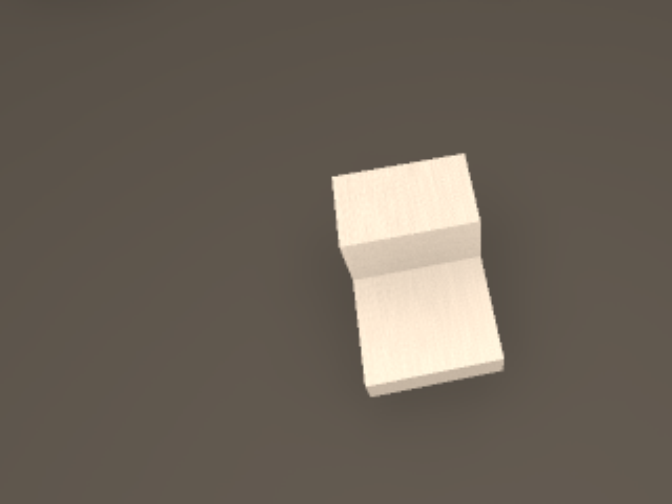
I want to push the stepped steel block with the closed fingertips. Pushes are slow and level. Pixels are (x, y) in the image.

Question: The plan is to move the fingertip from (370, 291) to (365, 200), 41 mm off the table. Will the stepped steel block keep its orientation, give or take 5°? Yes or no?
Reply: No
